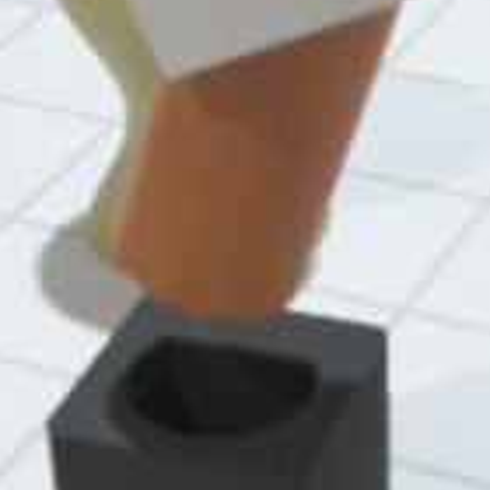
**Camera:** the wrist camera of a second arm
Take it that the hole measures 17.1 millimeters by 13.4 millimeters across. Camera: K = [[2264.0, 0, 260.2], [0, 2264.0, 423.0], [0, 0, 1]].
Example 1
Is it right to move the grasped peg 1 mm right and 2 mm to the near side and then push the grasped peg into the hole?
Not yet. Tilt the grasped peg's rear end 18.5° left and 3.8° to the far side, pivoting on its bottom. Turn it 21.2° counterclockwise, as seen from its rear end. Then make that move, and push it straight in.
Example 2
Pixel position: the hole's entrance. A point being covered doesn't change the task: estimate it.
(220, 377)
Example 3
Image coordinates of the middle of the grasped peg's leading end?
(203, 266)
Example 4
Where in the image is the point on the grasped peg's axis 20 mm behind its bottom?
(268, 71)
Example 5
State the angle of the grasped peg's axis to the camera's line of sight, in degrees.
56.1°
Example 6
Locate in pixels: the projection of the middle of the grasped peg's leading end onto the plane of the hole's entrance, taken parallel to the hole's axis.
(211, 366)
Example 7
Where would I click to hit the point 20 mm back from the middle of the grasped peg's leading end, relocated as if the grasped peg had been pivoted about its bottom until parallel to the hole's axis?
(188, 57)
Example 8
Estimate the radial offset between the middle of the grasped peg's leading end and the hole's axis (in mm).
2 mm
